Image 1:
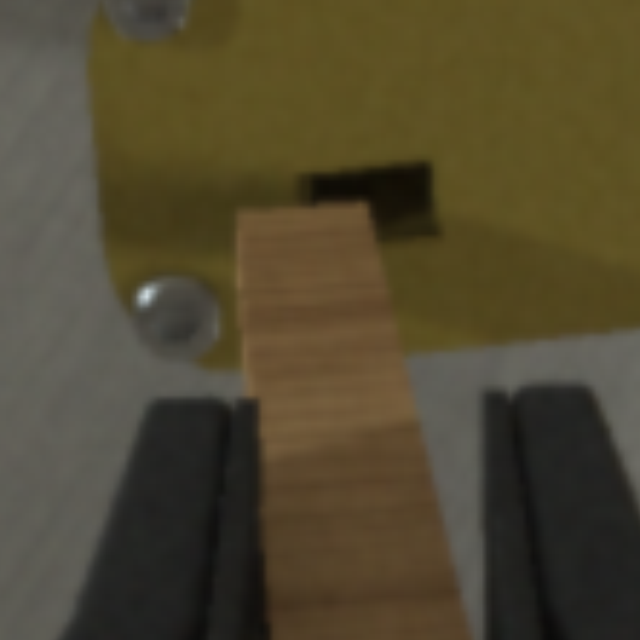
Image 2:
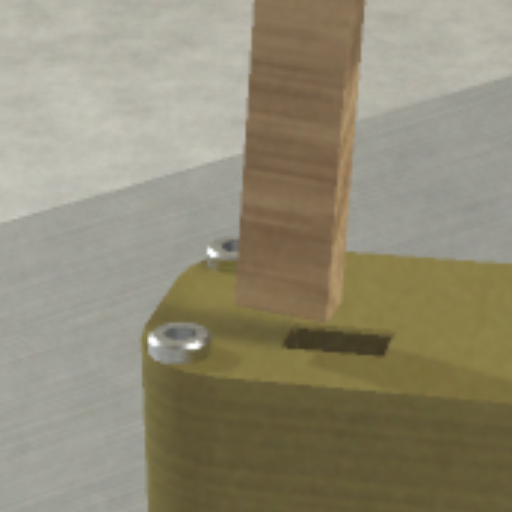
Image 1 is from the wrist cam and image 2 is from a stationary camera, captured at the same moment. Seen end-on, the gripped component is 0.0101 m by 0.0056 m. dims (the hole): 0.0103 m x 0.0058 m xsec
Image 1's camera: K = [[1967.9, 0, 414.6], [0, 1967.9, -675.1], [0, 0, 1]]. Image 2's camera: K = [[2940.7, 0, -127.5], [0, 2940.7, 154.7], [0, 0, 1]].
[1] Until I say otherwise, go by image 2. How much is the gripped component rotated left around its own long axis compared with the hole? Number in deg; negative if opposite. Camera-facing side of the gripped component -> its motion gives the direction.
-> 4
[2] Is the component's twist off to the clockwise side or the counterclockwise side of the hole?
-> clockwise
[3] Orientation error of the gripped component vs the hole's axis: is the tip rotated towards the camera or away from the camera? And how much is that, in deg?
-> 2 degrees away
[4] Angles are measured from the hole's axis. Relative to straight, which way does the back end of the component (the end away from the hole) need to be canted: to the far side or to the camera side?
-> Far side
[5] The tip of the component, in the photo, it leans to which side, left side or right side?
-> left
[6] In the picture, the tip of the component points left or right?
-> left
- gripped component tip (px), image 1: (302, 243)
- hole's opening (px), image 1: (369, 207)
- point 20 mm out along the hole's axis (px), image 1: (373, 327)
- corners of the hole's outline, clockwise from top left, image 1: (301, 177), (431, 163), (437, 237), (308, 252)
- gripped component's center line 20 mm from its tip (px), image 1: (322, 372)
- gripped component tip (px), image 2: (288, 303)
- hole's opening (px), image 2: (339, 339)
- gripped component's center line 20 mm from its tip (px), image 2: (300, 129)
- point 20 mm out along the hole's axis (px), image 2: (336, 163)
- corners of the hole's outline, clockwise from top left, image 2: (297, 324), (392, 332), (382, 354), (285, 346)
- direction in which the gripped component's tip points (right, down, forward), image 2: [-0.01, 0.92, 0.39]
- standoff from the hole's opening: 3.9 mm
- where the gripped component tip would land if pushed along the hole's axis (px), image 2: (288, 337)
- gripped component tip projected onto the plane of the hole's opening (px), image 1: (303, 222)
